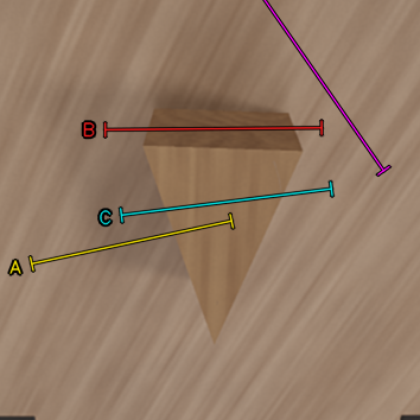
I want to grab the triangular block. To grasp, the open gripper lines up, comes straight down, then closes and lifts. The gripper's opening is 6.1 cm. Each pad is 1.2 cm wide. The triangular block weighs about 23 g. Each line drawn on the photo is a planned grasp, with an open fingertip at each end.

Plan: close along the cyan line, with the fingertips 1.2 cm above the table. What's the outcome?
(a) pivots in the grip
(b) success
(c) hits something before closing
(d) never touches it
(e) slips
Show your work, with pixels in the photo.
Open fingertips: [121, 215] and [331, 188]
Way in: clear.
The fingers overlap it by 2.1 cm from their tips.
Width at the pads: 2.6 cm
Once gripped, the pads press on it about 20° from head-on.
Weight: about 23 g
Center of mass: [219, 194], 0.4 cm horizontally from the middle of where it's gripped
The pads can hold that.
Answer: b
